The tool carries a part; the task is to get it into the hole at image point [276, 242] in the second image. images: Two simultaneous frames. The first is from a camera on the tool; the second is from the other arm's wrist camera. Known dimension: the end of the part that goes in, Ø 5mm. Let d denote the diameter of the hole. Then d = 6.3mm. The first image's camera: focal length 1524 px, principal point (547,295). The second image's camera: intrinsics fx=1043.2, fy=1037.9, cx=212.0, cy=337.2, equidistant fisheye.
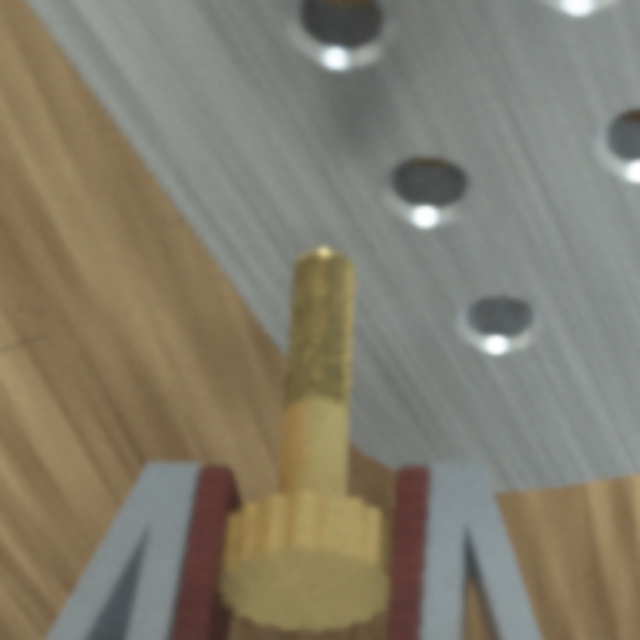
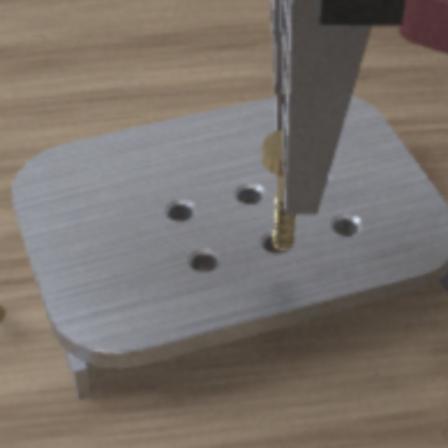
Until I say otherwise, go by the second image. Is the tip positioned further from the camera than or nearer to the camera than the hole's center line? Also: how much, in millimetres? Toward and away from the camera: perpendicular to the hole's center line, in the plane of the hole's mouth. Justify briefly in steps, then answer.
The second image: tip at (283,243), hole at (276,242)
The first image: tip at (324,268), hole at (428,191)
Let g be the gap along the axis, d the offset away from the second image's camera, and s the offset to the right in the second image
s ≈ 1.7 mm
In the second image it looks -0.2 mm out along the axis: 0.7 g + 0.71 d = -0.2
In the first image it looks -7.9 mm across the axis (right is positive): 1.0 d - 0.01 s = -7.9
Solving: g = 7.7 mm, d = -7.9 mm
Final answer: Nearer, 7.9 mm

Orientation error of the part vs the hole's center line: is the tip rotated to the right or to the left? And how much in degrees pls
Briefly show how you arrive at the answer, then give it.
Tip at (283,243)
10 mm back along its center line: (286,210)
If it were straight, that would be at (285,212)
The difference has a component of 0.3 px to the right
At about 4.45 px/mm, that's 0.3 / 4.45 = 0.1 mm
Its back end leans asin(0.1 / 10) = 1° that way, so its tip points to the left
Final answer: Left, 1°

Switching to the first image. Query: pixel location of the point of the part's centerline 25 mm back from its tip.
(309,545)

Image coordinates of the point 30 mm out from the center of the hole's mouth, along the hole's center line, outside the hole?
(407,505)

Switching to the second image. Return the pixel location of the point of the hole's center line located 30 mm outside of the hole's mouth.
(281,147)

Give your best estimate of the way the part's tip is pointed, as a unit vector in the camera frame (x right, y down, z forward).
[-0.01, 0.67, 0.74]

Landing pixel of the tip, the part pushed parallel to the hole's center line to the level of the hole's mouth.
(282,265)

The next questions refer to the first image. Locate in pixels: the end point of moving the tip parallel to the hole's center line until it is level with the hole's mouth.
(332,197)
